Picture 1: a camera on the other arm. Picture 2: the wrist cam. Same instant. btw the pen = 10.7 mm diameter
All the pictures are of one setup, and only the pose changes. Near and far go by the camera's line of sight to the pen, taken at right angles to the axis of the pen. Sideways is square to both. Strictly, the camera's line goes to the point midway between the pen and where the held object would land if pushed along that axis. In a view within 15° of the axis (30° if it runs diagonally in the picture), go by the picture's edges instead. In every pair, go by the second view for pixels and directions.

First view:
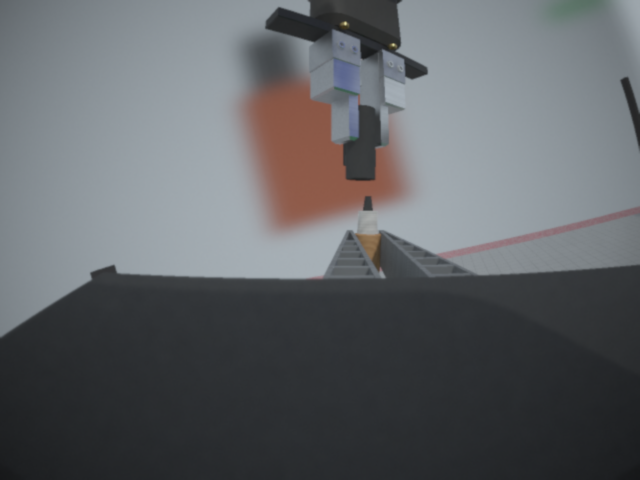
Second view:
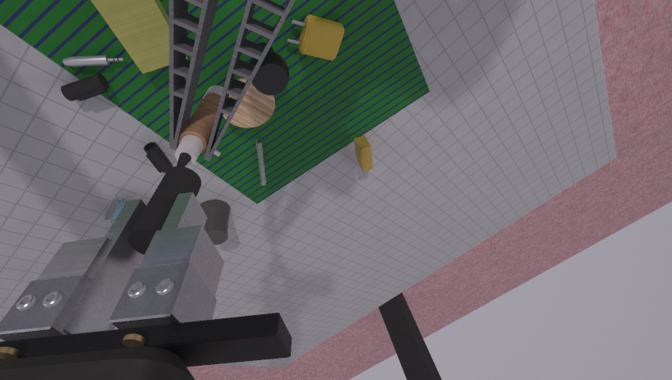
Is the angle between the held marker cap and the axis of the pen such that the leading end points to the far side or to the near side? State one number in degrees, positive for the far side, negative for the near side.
0

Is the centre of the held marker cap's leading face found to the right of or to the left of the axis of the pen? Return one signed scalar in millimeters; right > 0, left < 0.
+3.9

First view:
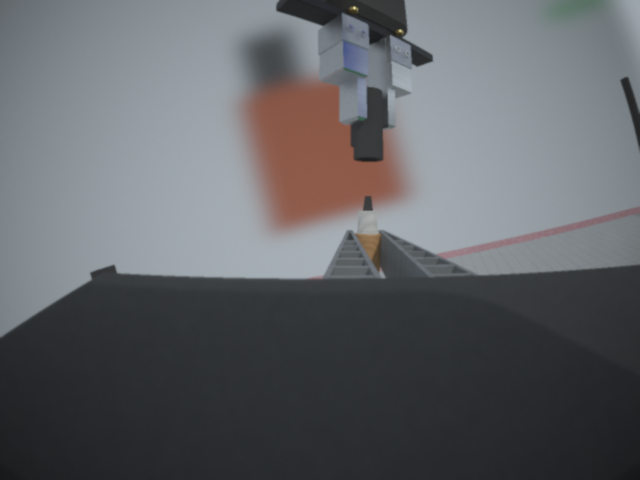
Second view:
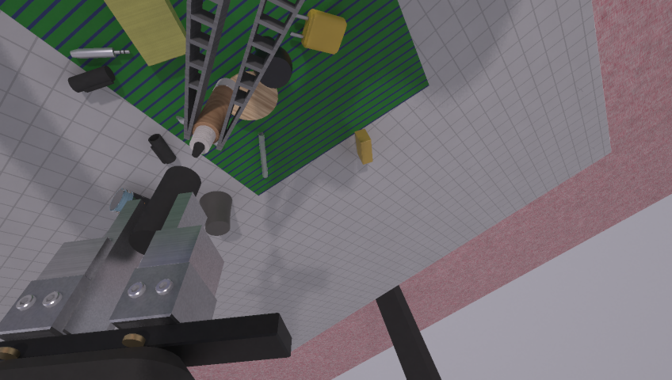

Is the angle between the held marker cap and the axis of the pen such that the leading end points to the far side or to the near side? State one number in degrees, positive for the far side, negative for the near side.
0

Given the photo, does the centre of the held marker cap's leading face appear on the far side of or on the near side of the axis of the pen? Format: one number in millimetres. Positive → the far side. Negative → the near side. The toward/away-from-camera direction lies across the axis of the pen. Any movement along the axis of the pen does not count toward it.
0.0

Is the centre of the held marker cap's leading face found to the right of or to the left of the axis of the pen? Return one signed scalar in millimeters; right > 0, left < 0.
0.0

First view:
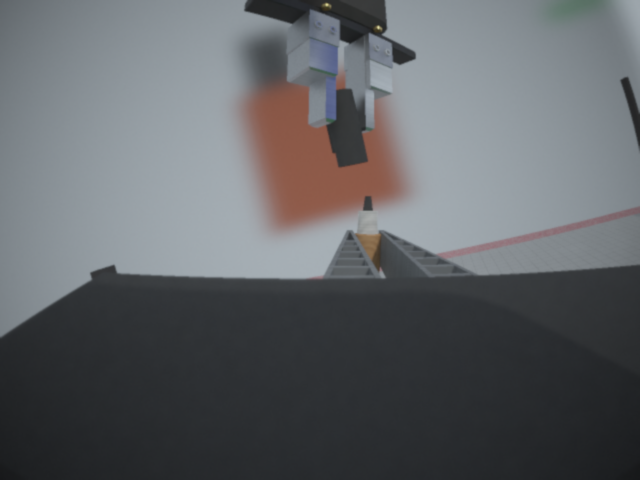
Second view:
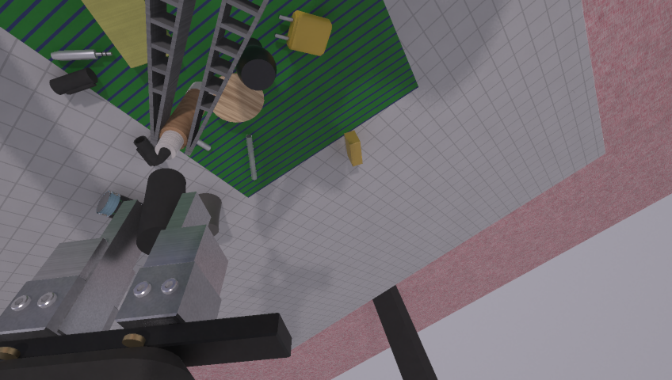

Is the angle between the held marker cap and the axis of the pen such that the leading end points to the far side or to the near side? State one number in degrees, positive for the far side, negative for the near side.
+11

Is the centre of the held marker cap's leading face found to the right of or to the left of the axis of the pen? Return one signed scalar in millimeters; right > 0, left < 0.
+7.1
